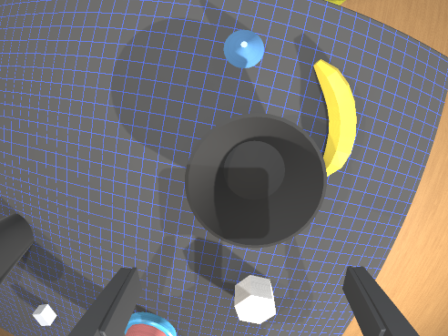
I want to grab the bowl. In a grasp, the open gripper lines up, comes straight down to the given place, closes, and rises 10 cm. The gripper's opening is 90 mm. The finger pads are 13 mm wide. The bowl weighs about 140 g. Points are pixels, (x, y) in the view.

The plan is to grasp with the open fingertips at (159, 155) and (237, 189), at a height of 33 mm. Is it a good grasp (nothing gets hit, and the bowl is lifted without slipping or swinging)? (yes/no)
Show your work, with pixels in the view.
Way in: clear.
The fingers overlap it by 22 mm from their tips.
Width at the pads: 20 mm
Once gripped, the pads press on it about 30° from head-on.
Weight: about 140 g
Center of mass: (255, 176), 63 mm horizontally from the middle of where it's gripped
That's more twist than the pads can resist.
Answer: no
